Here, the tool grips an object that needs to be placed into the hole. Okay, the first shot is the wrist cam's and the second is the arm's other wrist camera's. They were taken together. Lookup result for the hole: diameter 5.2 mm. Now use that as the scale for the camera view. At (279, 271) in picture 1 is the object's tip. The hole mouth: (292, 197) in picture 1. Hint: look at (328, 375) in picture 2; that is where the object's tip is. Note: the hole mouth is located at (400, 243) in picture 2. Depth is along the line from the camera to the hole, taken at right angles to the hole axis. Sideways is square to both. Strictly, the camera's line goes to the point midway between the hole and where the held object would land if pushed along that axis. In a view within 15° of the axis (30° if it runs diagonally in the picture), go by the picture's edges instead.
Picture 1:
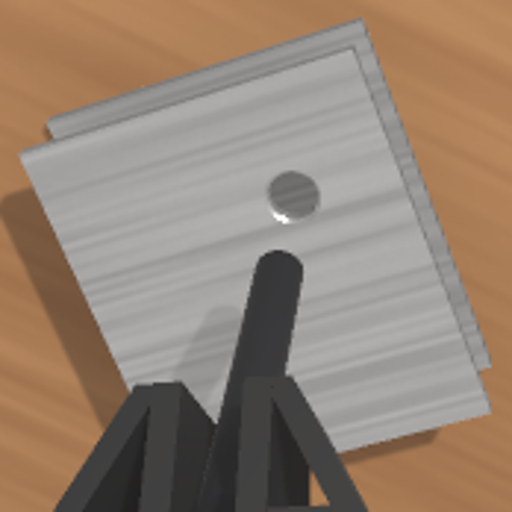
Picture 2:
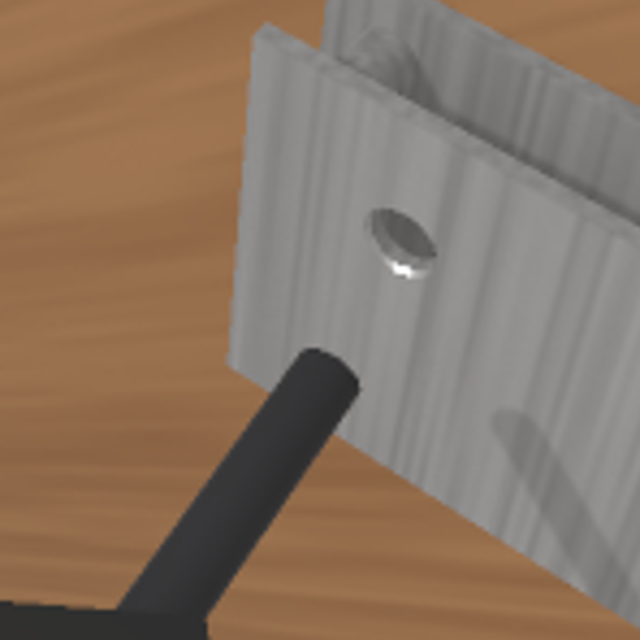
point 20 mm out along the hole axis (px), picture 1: (260, 295)
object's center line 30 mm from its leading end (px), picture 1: (230, 498)
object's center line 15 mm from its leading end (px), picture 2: (202, 554)
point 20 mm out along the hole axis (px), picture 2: (221, 443)
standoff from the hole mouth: 12 mm
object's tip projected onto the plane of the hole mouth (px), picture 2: (426, 262)
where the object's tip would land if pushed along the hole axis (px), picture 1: (296, 216)
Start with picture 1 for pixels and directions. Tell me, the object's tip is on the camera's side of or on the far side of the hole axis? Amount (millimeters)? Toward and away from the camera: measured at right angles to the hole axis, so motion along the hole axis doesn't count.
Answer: far side, 2 mm
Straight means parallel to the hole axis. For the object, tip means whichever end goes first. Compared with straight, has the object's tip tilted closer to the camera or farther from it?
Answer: Closer to the camera.
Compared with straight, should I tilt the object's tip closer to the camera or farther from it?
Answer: Farther from the camera.
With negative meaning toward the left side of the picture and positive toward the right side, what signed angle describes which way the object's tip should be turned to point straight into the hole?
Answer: +3°
